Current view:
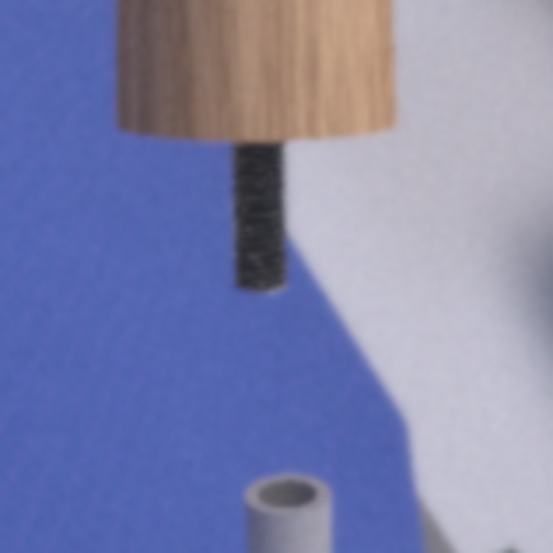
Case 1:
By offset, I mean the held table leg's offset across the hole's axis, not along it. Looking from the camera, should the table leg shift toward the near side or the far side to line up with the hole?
Near side

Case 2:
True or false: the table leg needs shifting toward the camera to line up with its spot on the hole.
True

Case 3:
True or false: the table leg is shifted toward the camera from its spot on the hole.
False

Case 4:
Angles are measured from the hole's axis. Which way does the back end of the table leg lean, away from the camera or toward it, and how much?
Away from the camera, 3 degrees.

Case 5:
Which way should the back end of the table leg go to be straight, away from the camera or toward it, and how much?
Toward the camera, 3 degrees.

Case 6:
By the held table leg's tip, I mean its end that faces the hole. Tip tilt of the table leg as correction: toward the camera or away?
As correction, the tip should be tilted 3° away from the camera.

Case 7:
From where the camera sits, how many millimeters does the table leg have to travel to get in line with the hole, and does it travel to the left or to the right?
2.1 mm, to the right

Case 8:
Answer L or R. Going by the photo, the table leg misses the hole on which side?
L
